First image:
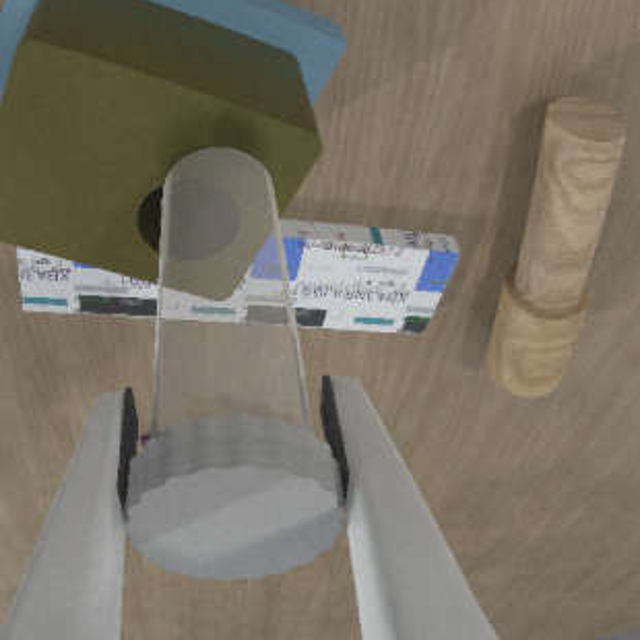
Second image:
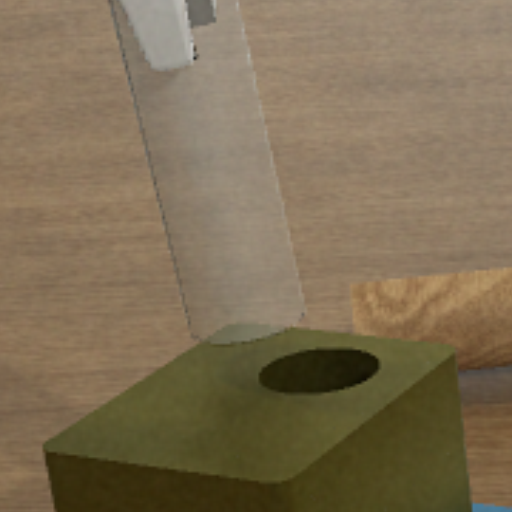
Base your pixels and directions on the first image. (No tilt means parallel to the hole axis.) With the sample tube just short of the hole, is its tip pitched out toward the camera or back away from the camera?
Back away from the camera
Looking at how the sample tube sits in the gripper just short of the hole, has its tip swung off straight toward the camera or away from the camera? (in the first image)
Its tip has swung 4.6° away from the camera.
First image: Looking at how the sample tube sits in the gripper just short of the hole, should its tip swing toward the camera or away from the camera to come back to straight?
Its tip should swing 4.6° toward the camera.
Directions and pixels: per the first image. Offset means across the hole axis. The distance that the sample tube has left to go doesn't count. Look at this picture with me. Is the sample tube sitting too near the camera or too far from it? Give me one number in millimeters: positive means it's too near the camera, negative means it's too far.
+17 mm
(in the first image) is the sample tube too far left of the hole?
no
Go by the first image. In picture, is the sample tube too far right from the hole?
Yes
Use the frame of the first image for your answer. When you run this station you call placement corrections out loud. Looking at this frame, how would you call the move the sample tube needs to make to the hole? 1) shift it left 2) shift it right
1
